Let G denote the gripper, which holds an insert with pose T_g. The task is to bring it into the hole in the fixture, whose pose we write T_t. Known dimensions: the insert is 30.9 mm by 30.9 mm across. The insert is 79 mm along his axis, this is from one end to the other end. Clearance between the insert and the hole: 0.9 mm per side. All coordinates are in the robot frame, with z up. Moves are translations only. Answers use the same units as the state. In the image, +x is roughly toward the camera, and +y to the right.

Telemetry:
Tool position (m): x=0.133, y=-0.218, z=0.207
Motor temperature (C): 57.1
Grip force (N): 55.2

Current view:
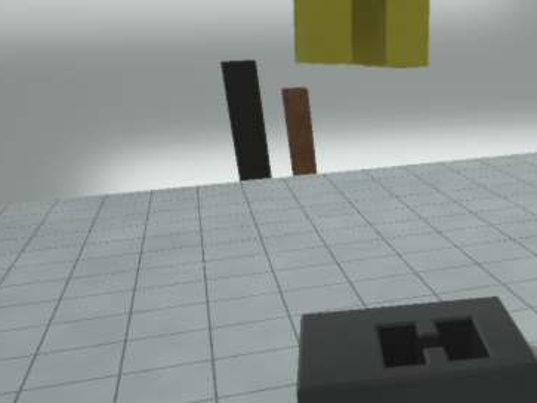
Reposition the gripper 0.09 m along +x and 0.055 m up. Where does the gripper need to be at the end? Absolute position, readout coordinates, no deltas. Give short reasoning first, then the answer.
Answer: Now at x=0.133, y=-0.218, z=0.207
Move by x=0.090, y=0.000, z=0.055
x: 0.133 + 0.090 = 0.223
y: -0.218 + 0.000 = -0.218
z: 0.207 + 0.055 = 0.262
Answer: x=0.223, y=-0.218, z=0.262
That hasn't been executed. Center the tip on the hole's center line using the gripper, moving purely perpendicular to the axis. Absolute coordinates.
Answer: x=0.132, y=-0.202, z=0.207
